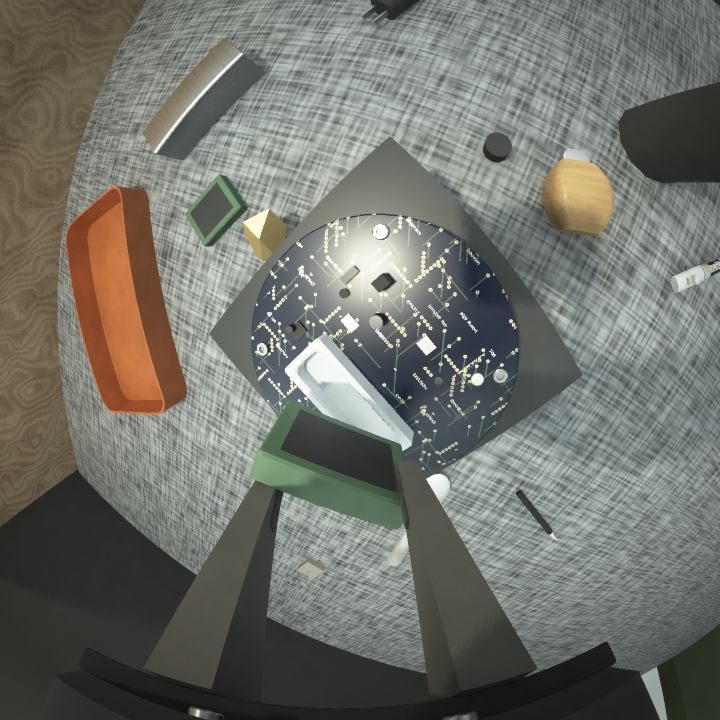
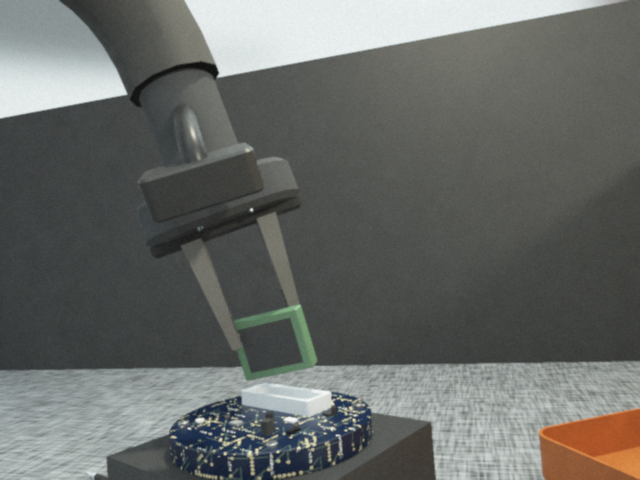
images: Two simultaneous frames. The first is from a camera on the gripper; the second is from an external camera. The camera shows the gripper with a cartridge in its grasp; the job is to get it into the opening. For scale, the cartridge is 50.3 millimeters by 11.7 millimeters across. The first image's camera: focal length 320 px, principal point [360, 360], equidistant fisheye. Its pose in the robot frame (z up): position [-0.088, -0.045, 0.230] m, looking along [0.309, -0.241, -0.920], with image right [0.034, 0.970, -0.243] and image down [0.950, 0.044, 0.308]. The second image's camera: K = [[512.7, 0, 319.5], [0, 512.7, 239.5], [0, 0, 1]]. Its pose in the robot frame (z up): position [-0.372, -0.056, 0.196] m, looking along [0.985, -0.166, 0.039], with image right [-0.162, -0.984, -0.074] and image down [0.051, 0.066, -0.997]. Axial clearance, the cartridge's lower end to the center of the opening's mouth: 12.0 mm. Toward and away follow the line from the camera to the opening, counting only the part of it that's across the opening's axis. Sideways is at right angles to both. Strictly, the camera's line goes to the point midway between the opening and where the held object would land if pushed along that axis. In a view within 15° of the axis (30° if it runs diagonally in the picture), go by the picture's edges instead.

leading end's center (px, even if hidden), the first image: [341, 433]
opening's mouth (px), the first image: [347, 407]
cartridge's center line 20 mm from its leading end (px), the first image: [337, 459]
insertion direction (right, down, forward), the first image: [0.24, -0.31, 0.92]
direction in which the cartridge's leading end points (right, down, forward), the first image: [0.02, -0.25, 0.97]
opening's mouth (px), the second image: [284, 391]
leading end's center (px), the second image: [281, 371]
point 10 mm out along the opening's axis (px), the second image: [283, 376]
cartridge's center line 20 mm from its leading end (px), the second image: [273, 343]
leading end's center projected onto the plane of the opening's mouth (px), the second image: [283, 389]
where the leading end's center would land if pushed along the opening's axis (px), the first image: [349, 420]
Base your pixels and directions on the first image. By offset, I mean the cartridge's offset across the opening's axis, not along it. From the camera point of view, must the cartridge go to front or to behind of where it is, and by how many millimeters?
To front, 5.1 mm
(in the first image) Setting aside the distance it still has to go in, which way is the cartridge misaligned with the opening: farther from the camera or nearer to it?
Farther
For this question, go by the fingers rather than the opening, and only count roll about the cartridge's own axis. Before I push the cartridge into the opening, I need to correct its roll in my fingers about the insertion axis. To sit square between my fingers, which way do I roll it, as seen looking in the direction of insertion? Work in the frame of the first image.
Counterclockwise
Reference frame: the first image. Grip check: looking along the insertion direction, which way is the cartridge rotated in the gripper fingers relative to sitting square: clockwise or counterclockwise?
Clockwise
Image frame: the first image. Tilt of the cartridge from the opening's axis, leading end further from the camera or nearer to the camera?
further
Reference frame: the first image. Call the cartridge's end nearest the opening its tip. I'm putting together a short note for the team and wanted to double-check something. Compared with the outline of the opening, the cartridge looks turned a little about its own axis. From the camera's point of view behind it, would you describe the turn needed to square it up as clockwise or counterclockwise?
Clockwise
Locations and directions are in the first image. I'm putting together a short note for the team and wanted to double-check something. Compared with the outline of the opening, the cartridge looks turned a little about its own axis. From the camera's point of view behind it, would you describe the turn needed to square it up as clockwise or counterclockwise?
Clockwise
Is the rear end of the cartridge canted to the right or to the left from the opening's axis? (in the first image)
right
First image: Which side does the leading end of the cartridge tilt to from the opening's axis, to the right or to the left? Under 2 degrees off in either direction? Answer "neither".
left
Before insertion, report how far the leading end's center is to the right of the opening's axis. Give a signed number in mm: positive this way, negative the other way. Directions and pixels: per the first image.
3.5
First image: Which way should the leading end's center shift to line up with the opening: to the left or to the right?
left
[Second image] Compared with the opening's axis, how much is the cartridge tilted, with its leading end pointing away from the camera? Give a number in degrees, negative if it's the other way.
4.6
